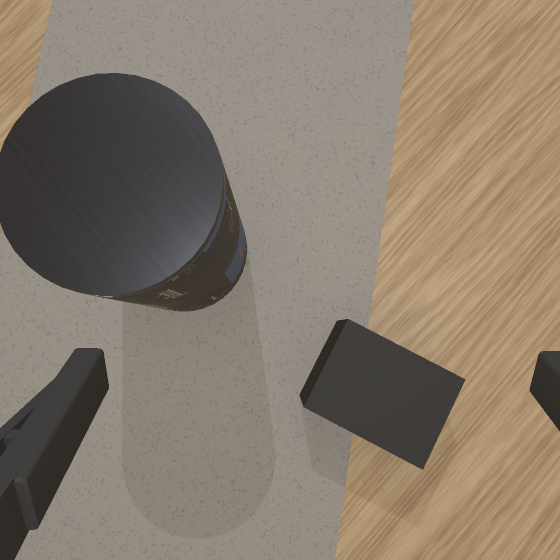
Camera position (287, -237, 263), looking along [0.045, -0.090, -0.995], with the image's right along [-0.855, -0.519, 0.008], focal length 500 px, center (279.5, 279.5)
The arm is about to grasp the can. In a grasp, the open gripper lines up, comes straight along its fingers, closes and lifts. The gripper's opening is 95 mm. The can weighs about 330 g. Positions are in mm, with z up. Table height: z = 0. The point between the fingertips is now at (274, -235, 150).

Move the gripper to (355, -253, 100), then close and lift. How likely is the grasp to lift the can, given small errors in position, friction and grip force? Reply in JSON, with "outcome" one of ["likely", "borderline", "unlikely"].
{"outcome": "likely"}
